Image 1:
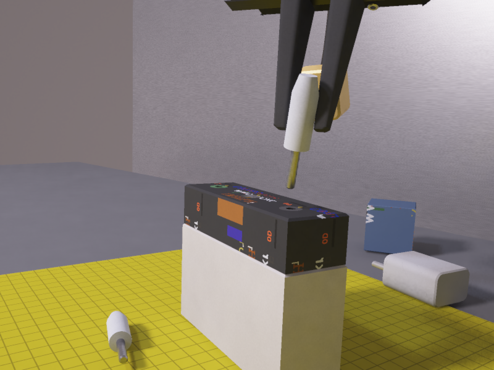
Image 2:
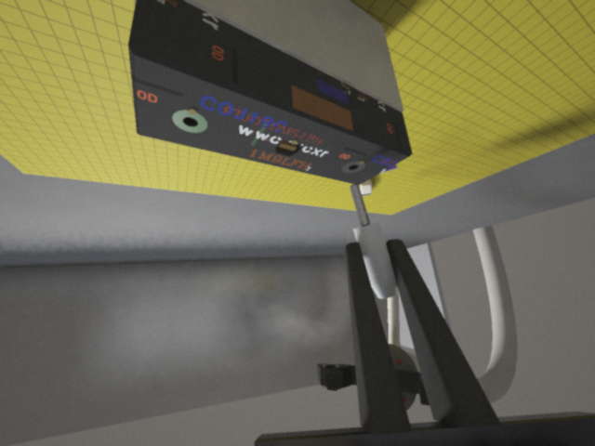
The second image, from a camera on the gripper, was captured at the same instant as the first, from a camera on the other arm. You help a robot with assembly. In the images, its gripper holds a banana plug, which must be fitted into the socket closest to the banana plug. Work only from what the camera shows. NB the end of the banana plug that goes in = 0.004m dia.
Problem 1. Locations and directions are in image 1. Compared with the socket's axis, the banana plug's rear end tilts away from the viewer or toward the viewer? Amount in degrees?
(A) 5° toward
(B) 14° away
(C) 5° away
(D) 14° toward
D
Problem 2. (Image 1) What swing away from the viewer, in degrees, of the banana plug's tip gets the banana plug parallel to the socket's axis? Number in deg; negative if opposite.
-14
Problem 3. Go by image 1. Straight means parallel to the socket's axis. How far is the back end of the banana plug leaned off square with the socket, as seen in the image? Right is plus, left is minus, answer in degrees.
6°
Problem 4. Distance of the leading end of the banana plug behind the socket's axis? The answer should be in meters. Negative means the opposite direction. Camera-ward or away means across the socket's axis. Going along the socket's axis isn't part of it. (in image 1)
0.0013
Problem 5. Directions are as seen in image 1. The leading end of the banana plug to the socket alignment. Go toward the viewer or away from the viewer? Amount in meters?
toward, 0.0013 m
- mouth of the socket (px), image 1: [290, 208]
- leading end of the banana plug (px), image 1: [289, 187]
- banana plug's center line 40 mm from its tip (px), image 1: [305, 94]
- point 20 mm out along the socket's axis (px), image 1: [293, 161]
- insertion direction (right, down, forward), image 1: [-0.04, 0.99, 0.15]
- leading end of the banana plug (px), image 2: [353, 184]
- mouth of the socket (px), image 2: [353, 167]
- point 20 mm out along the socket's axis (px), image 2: [360, 210]
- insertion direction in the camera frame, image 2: [-0.07, -0.96, 0.28]
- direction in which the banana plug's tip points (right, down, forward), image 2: [-0.26, -0.96, 0.09]
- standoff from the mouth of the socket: 0.0087 m
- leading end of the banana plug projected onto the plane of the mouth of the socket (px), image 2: [350, 166]
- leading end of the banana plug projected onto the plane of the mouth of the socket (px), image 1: [288, 208]
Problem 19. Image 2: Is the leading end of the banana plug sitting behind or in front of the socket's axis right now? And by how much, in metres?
in front, 0.0012 m
